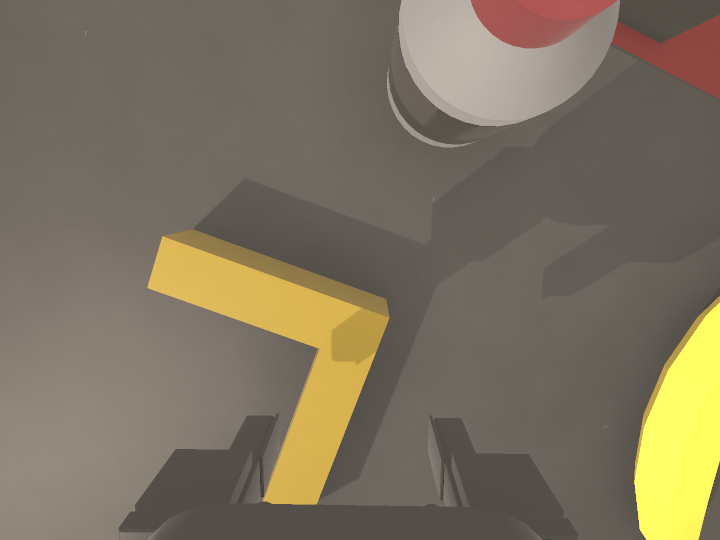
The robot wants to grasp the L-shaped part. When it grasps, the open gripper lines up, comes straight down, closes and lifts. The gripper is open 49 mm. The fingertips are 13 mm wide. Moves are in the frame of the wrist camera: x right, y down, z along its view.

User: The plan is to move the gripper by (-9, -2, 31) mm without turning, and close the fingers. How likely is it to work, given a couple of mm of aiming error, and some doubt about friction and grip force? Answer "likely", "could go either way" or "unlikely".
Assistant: could go either way

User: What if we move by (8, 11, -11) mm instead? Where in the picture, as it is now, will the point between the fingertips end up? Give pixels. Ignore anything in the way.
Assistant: (378, 480)
